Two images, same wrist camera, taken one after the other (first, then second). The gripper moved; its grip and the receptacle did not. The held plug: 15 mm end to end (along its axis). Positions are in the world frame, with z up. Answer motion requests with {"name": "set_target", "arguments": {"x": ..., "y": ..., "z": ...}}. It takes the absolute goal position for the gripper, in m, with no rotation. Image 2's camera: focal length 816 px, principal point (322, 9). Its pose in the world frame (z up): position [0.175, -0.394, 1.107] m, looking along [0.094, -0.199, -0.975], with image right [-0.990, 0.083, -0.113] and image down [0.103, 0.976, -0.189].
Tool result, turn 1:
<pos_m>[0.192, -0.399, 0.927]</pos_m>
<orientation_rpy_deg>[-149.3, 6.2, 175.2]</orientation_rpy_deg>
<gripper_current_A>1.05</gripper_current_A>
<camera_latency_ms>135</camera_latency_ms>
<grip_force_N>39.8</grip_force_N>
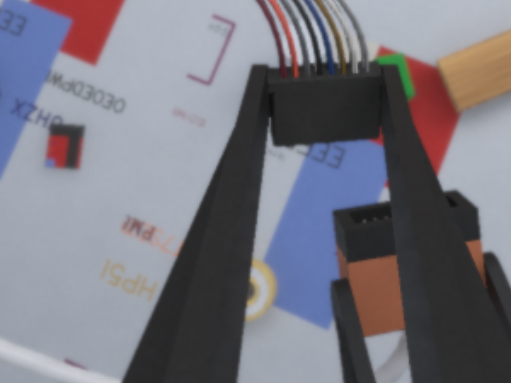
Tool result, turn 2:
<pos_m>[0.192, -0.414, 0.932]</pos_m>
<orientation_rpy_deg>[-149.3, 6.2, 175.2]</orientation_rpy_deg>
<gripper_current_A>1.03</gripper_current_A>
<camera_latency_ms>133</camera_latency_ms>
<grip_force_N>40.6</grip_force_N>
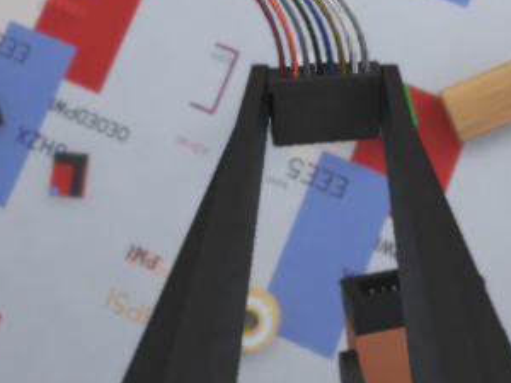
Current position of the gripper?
[0.192, -0.414, 0.932]

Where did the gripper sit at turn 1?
[0.192, -0.399, 0.927]

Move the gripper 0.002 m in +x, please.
{"name": "set_target", "arguments": {"x": 0.194, "y": -0.414, "z": 0.932}}
